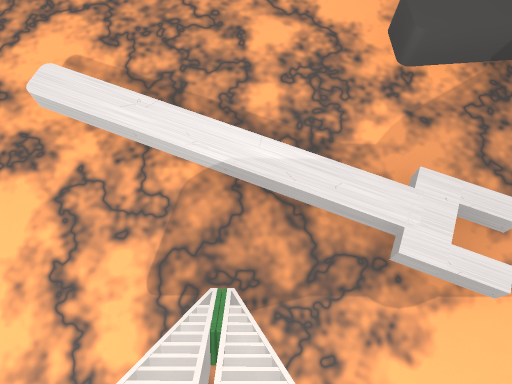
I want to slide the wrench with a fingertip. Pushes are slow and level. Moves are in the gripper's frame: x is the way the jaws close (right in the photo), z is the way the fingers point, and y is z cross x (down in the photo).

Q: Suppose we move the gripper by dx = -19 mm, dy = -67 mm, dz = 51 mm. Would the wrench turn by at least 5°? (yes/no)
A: yes

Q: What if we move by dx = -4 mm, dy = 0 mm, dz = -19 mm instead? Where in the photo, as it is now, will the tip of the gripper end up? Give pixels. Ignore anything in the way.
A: (203, 333)

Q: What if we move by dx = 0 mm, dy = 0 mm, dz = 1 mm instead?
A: (222, 301)
